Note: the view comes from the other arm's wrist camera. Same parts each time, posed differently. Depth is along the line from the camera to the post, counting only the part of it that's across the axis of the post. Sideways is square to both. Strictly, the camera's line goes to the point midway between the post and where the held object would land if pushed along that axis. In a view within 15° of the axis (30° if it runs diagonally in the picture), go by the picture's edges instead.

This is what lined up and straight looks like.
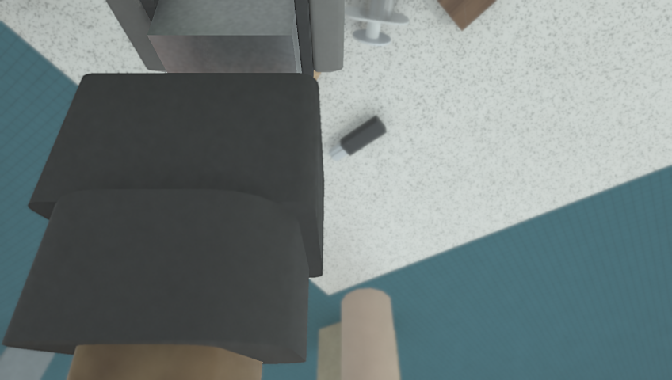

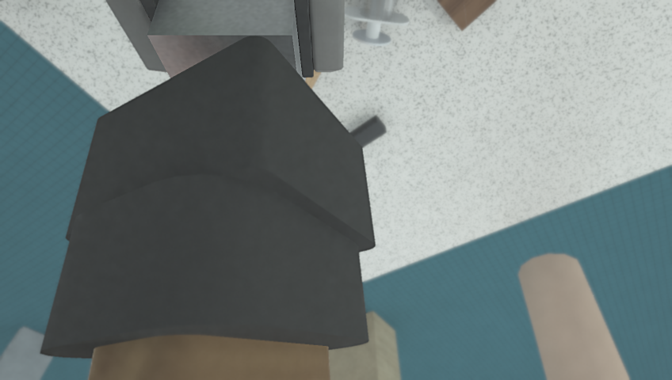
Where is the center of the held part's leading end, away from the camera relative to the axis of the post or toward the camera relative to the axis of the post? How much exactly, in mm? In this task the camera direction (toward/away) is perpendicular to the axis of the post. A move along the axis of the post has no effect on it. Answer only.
0.7 mm toward
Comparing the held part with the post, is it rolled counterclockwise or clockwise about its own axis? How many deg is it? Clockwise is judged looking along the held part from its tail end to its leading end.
28° counterclockwise
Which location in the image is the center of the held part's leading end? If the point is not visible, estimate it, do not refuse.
(243, 137)
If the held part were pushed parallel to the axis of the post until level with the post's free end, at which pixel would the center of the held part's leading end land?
(250, 86)
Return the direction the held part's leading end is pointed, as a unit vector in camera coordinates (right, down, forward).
[-0.08, -0.88, 0.46]
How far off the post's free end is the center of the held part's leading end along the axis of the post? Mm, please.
9.4 mm

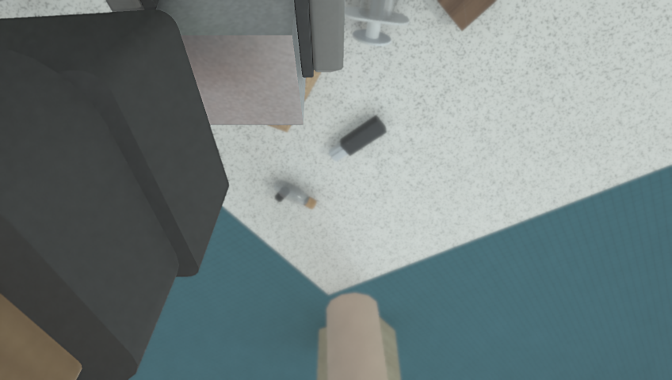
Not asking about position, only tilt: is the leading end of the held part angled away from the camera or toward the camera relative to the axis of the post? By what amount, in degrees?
18° away
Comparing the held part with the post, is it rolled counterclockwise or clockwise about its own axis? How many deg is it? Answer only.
4° counterclockwise
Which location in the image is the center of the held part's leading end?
(110, 119)
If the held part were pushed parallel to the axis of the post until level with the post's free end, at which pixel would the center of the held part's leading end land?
(128, 69)
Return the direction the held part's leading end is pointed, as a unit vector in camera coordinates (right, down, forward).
[0.02, -0.66, 0.75]
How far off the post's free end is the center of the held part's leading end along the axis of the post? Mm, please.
9.1 mm

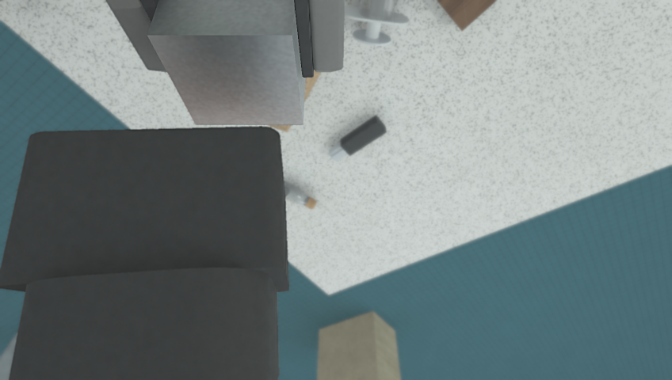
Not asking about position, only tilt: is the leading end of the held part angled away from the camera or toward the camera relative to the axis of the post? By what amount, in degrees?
5° toward
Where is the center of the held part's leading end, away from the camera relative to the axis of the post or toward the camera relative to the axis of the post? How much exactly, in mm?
4.3 mm away
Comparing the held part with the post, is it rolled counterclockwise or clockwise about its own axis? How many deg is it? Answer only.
5° clockwise
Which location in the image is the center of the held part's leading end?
(188, 174)
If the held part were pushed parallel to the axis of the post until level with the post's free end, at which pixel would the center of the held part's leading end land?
(204, 97)
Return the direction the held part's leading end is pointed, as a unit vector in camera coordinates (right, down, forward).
[-0.08, -0.94, 0.34]
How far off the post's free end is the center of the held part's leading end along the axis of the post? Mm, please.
14.0 mm

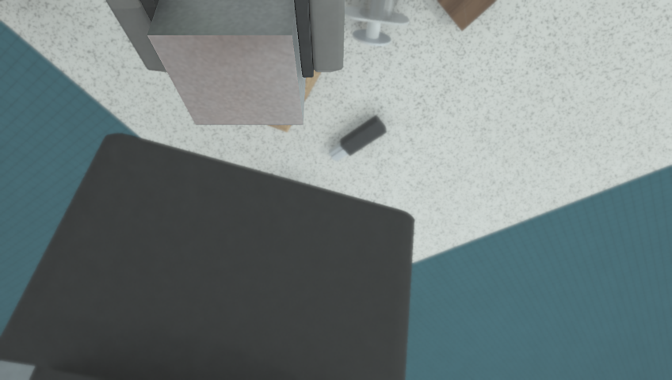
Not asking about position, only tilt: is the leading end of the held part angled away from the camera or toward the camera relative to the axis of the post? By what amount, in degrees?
3° toward
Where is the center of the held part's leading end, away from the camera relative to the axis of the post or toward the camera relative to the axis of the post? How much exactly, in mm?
6.1 mm toward
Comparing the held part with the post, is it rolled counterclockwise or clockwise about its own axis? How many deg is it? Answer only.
17° clockwise
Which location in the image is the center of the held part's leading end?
(257, 224)
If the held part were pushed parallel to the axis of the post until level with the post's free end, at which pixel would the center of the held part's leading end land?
(274, 64)
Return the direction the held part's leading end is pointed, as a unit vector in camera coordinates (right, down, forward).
[0.15, -0.88, 0.45]
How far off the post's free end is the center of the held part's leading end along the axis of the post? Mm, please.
24.4 mm
